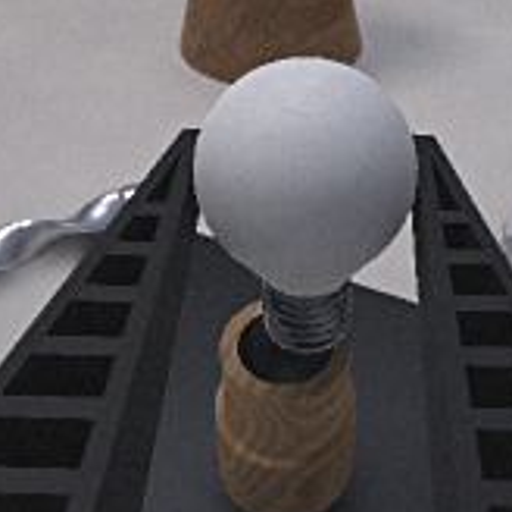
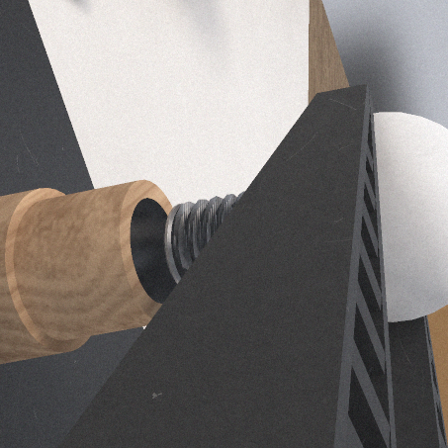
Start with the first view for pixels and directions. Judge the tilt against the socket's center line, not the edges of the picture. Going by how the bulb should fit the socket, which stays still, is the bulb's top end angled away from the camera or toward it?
The top end is angled 4 degrees toward the camera.

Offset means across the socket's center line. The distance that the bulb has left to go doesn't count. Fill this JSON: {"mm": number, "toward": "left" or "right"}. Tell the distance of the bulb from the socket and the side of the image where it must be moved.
{"mm": 4.0, "toward": "left"}

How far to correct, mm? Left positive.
4.0 mm

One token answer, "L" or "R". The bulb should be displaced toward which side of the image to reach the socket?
L

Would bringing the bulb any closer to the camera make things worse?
No

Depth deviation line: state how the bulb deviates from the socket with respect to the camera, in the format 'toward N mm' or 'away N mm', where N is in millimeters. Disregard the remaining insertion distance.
away 3.5 mm

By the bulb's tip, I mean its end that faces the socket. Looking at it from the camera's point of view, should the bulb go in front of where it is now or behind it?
front
